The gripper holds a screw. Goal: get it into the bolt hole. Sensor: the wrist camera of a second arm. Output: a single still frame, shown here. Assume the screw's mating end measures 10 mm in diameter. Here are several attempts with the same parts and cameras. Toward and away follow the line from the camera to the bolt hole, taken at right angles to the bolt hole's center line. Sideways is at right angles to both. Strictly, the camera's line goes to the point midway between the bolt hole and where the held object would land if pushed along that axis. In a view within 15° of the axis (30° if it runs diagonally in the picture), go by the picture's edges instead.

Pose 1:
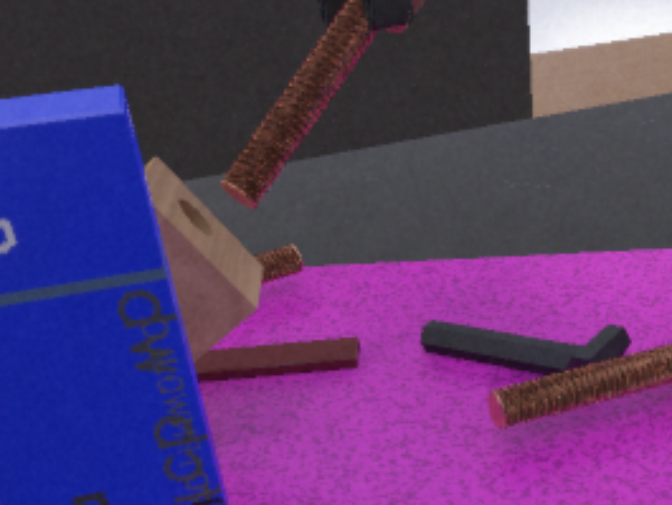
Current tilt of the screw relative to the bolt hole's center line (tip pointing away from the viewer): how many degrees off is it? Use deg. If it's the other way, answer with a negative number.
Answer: -25
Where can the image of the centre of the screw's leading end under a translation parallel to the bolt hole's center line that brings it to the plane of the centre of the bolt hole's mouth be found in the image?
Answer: (204, 225)
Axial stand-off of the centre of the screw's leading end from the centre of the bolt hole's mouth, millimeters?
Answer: 11 mm

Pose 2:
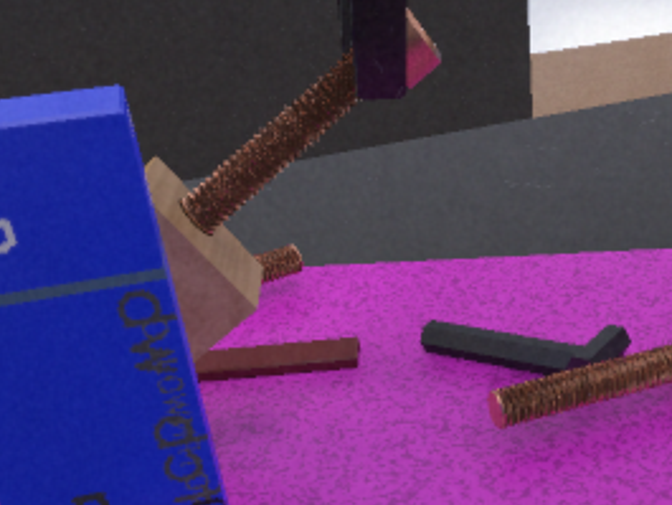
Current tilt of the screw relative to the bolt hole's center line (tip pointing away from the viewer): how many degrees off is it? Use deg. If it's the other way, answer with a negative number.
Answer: 0
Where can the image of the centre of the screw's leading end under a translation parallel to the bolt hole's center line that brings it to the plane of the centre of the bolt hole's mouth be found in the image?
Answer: (196, 217)
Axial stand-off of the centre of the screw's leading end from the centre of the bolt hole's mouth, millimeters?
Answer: 0 mm

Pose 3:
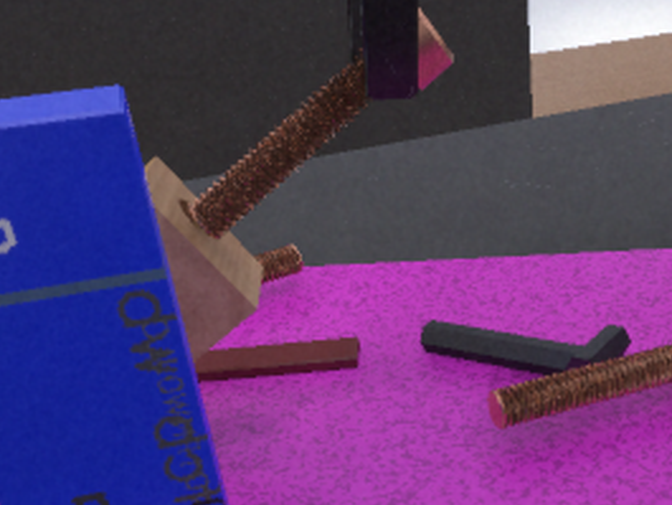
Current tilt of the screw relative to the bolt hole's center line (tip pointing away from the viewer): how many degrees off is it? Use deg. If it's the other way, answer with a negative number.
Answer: -1
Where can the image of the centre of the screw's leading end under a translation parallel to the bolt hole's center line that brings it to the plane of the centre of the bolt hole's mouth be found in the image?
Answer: (197, 228)
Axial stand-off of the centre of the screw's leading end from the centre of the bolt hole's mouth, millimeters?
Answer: 2 mm

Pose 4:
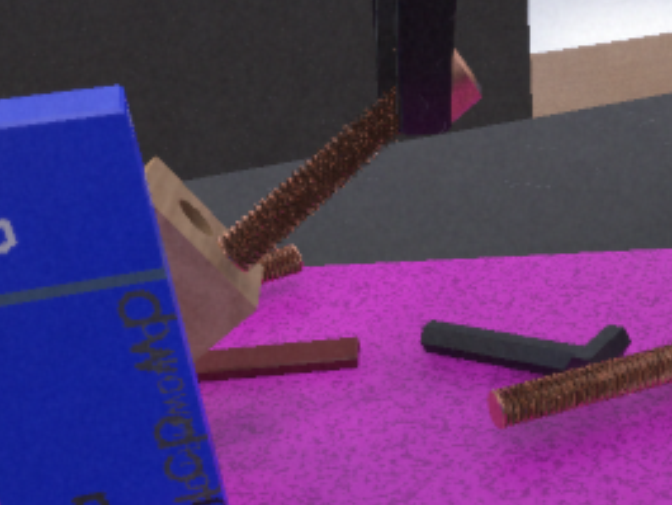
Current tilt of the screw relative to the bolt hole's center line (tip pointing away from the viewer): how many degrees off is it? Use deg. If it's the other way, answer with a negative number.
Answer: -3
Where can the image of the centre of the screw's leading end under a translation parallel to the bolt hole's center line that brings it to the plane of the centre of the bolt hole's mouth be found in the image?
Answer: (223, 264)
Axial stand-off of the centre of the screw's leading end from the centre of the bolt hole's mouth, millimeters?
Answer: 3 mm

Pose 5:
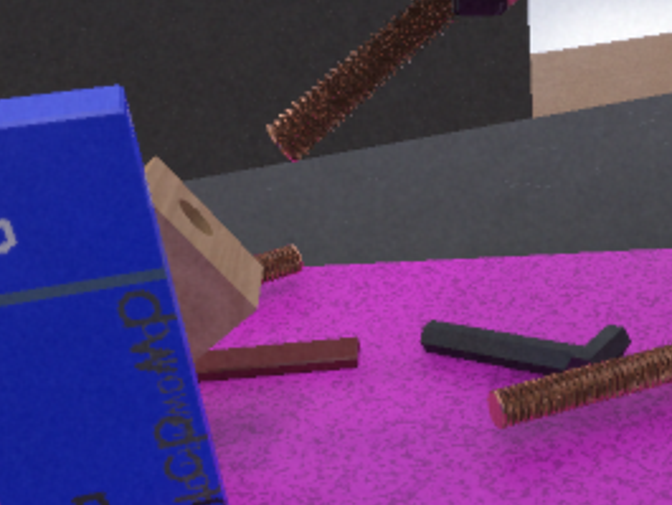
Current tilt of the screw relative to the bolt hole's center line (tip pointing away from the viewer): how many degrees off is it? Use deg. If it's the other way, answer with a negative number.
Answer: 0
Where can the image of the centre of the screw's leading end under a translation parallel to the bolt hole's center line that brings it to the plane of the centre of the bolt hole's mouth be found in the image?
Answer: (196, 220)
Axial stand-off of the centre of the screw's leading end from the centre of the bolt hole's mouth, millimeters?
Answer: 26 mm

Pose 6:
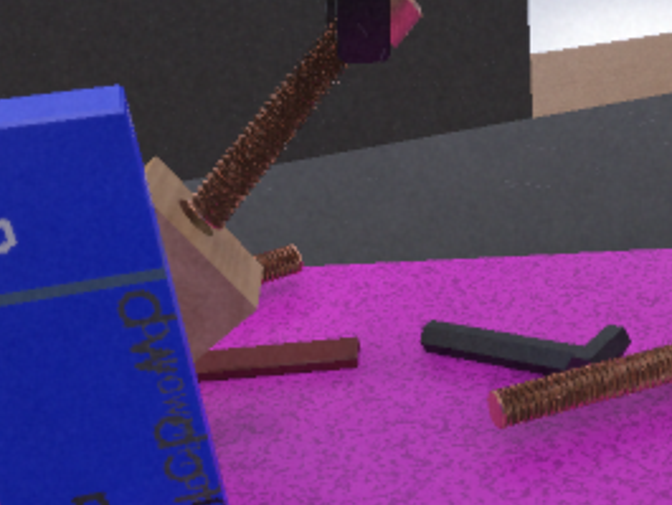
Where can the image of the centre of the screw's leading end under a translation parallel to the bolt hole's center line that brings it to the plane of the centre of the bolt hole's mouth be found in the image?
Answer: (197, 221)
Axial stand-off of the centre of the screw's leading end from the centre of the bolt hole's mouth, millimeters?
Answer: 2 mm

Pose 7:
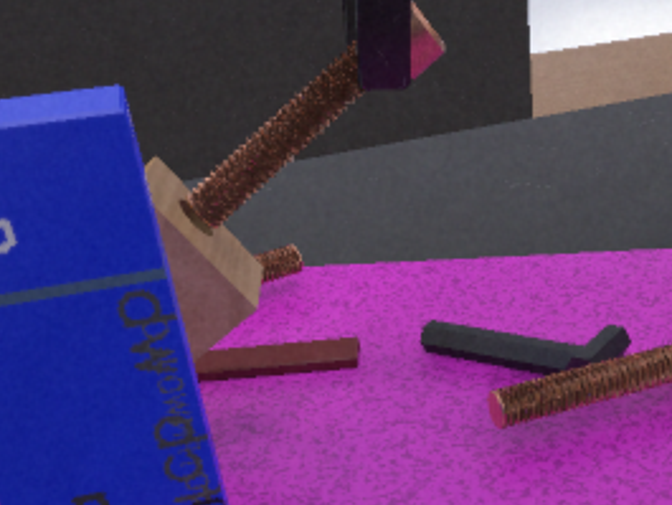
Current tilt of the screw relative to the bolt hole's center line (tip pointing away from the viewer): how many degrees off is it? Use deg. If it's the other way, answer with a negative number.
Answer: 0
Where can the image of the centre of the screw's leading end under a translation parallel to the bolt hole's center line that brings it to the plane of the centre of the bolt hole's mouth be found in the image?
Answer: (196, 217)
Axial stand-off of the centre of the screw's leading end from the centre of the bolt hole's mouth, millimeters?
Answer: 2 mm
